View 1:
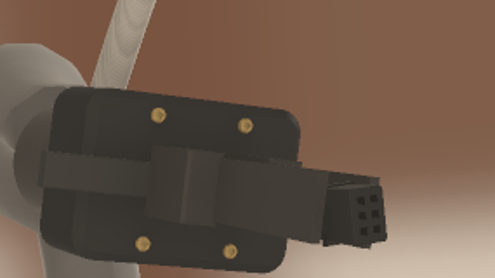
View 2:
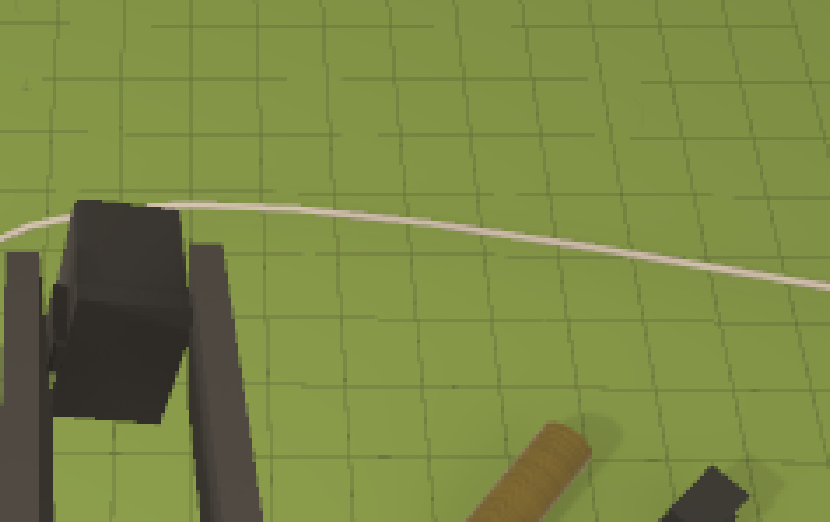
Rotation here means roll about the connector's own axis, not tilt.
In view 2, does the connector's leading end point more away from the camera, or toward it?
Away
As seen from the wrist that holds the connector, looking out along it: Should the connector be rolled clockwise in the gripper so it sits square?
No
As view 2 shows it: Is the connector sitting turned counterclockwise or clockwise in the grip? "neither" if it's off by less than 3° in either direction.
Clockwise
